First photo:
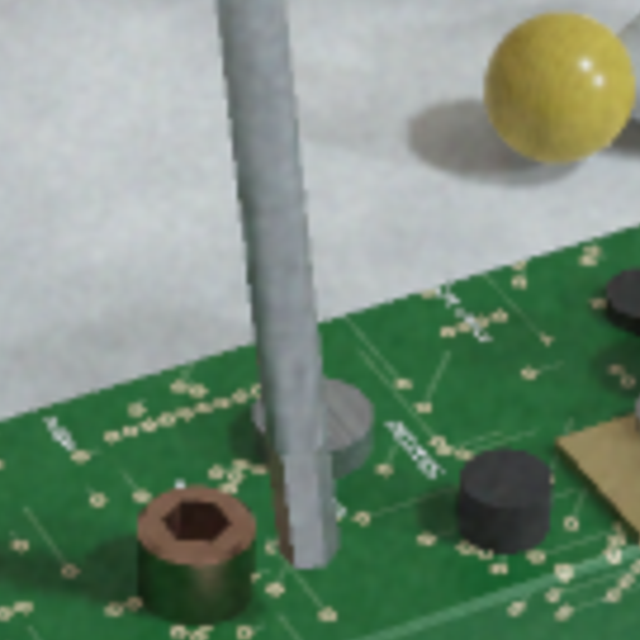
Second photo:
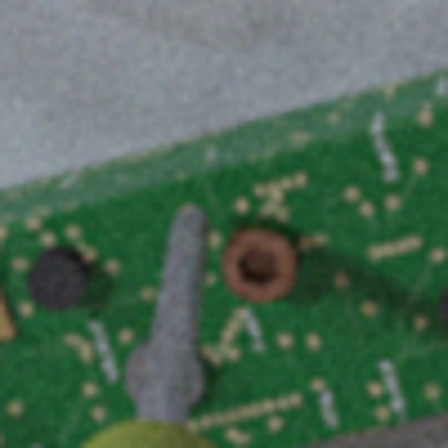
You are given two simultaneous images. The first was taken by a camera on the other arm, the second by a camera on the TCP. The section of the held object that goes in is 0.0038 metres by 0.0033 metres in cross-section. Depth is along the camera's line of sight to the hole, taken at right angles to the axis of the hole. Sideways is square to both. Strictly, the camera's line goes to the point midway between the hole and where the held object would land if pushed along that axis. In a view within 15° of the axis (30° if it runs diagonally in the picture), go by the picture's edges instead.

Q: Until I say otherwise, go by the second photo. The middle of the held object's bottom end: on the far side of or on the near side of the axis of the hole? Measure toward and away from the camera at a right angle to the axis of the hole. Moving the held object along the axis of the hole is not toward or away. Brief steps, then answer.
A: The second photo: tip at [192, 224], hole at [258, 267]
The first photo: tip at [309, 551], hole at [196, 521]
Let g be the gap along the axis, d the offset away from the second photo's camera, and s the offset to the right in the second photo
s ≈ -7.6 mm
In the second photo it looks -1.4 mm out along the axis: 0.33 g + 0.94 d + 0.04 s = -1.4
In the first photo it looks -1.8 mm out along the axis: 0.76 g + 0.63 d + 0.17 s = -1.8
Solving: g = 0.4 mm, d = -1.3 mm
Final answer: near side

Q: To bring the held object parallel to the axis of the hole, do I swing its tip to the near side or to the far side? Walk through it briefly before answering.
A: If it were straight, the held object would be seen about 19° from end-on
It's seen about 14° from end-on
Its tail end leans 19 - 14 = 5° to the near side, so its tip points to the far side
Final answer: near side
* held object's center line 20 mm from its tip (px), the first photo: [283, 308]
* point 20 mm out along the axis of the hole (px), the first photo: [199, 262]
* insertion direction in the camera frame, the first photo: [0.01, 0.74, 0.67]
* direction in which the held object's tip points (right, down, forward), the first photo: [0.12, 0.69, 0.72]
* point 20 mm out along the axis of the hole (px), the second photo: [229, 334]
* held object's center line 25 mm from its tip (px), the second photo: [182, 291]
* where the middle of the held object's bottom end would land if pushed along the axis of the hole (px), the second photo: [193, 223]
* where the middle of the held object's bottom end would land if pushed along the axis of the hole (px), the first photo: [309, 555]

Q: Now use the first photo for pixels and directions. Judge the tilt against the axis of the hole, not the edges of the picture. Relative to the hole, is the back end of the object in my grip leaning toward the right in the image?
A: No

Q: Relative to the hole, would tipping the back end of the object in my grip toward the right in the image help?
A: Yes
